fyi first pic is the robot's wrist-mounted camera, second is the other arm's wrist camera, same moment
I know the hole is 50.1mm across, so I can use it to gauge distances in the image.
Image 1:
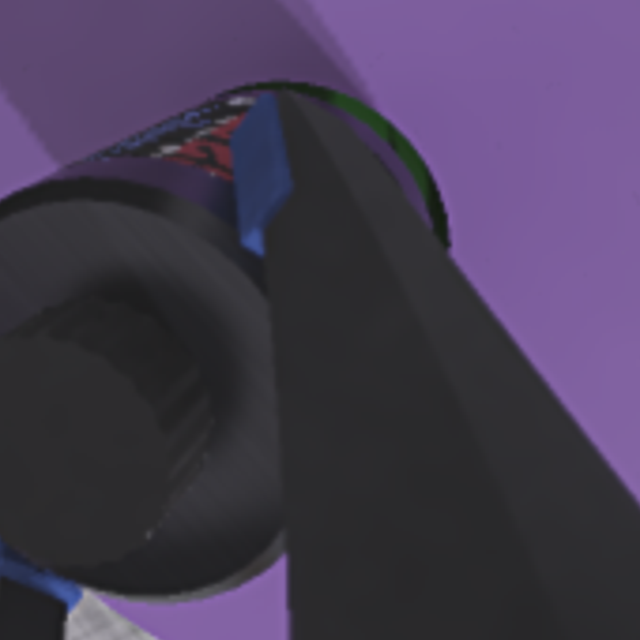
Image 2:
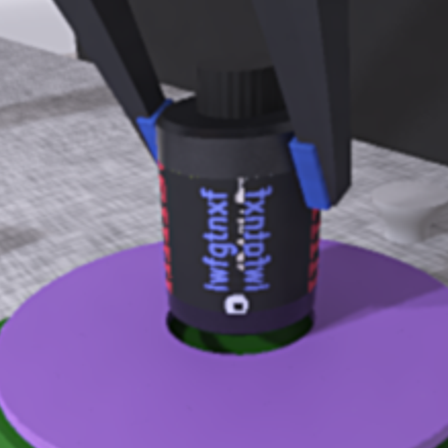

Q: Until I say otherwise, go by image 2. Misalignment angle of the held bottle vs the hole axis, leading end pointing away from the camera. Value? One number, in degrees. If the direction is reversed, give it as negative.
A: 0
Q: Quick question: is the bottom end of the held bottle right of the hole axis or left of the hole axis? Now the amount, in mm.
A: Right, 0.4 mm
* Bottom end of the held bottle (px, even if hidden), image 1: (273, 250)
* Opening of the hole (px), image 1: (285, 243)
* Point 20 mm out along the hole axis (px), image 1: (245, 280)
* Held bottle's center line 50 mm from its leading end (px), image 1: (149, 365)
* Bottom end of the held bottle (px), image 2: (240, 301)
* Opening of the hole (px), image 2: (239, 316)
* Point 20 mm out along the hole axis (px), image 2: (238, 261)
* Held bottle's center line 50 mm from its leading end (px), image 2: (239, 152)
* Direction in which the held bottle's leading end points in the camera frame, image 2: [0.10, 0.82, 0.57]
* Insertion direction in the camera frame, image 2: [0.10, 0.82, 0.56]
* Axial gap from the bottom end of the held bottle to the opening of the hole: 5.3 mm
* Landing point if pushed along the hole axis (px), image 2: (240, 315)
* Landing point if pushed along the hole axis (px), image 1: (283, 240)
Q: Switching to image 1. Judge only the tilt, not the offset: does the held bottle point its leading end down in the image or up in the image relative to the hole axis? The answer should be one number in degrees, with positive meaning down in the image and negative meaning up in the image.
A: 0
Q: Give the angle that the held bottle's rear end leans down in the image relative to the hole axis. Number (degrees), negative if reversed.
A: 0
